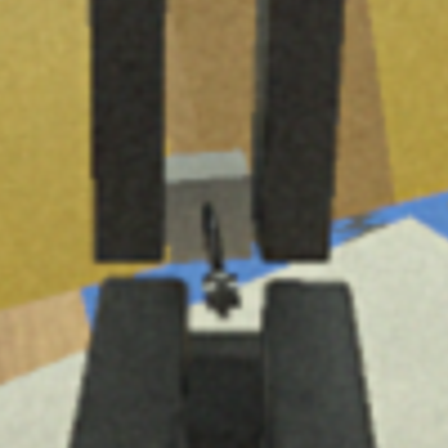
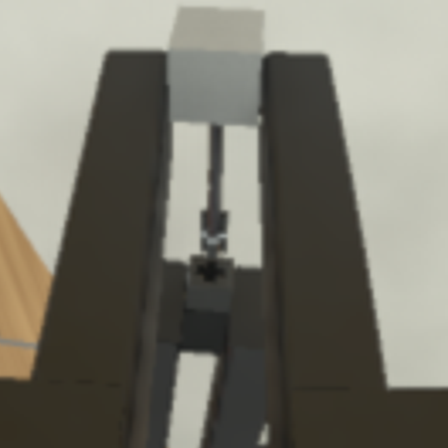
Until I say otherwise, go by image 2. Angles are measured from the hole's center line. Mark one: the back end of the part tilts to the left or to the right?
left

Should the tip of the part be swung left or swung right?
It should be swung left.

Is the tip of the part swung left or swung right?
It's swung right.

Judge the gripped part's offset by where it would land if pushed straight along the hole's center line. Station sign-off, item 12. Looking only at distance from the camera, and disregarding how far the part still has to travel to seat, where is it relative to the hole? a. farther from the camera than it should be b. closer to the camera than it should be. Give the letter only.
b

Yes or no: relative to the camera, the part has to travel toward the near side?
No

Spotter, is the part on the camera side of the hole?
Yes

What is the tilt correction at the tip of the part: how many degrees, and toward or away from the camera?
5° away from the camera

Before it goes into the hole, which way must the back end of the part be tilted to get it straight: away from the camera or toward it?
The back end must be tilted 5° toward the camera.

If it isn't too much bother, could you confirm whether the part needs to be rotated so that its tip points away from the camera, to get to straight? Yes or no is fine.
Yes
